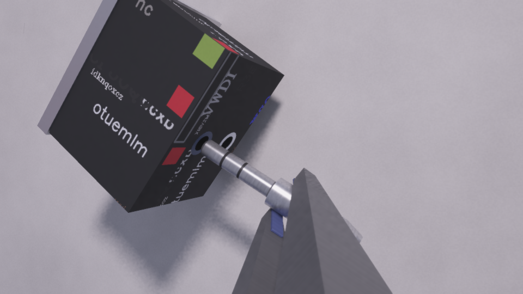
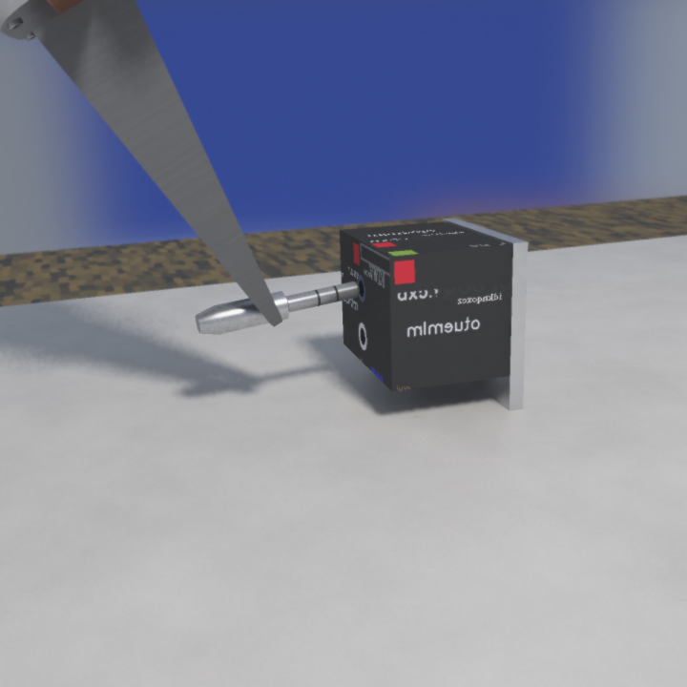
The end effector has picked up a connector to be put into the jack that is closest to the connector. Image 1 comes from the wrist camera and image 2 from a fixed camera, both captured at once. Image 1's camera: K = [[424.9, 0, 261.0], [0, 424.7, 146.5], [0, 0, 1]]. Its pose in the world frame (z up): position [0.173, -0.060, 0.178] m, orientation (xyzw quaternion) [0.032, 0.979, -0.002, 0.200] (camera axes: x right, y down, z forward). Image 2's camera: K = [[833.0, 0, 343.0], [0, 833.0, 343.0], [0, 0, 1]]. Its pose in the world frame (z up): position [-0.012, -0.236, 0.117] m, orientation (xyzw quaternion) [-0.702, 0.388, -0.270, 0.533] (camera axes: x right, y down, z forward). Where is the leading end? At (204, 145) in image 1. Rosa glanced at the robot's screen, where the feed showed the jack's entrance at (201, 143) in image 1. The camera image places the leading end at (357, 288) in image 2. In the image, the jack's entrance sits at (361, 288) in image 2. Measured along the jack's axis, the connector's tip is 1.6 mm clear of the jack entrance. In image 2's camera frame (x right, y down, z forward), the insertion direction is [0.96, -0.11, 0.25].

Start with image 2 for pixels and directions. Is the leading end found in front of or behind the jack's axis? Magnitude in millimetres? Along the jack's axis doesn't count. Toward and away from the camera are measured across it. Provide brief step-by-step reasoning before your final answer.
Image 2: leading end at (357, 288), jack at (361, 288)
Image 1: leading end at (204, 145), jack at (201, 143)
Let g be the gap along the axis, d the offset away from image 2's camera, and s the offset downward in image 2
s ≈ 0.0 mm
In image 2 it looks 1.5 mm out along the axis: 0.96 g + 0.28 d = 1.5
In image 1 it looks 0.0 mm across the axis (down is positive): 0.83 d - 0.55 s = 0.0
Solving: g = 1.6 mm, d = 0.0 mm
Answer: 0.0 mm
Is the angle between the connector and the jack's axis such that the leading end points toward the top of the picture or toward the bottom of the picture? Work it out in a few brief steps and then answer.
Leading end at (357, 288)
50 mm back along its center line: (232, 316)
If it were straight, that would be at (228, 301)
The difference has a component of 15.3 px toward the bottom of the picture
At about 2.71 px/mm, that's 15.3 / 2.71 = 5.6 mm
Its tail end leans asin(5.6 / 50) = 6° that way, so its leading end points toward the top of the picture
Answer: up
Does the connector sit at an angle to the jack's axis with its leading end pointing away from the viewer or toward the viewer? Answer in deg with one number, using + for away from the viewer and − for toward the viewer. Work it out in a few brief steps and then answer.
If it were straight, the connector would be seen about 74° from end-on
It's seen about 70° from end-on
Its tail end leans 74 - 70 = 4° toward the viewer, so its leading end points away from the viewer
Answer: +4
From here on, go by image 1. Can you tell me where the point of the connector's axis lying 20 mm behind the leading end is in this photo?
(249, 175)
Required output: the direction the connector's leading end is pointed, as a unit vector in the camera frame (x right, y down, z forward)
[-0.82, -0.52, 0.24]
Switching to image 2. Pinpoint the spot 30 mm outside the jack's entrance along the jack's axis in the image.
(285, 296)
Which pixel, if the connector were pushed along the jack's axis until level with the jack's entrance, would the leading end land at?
(361, 288)
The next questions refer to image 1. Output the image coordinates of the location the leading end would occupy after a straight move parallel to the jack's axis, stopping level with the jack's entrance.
(201, 143)
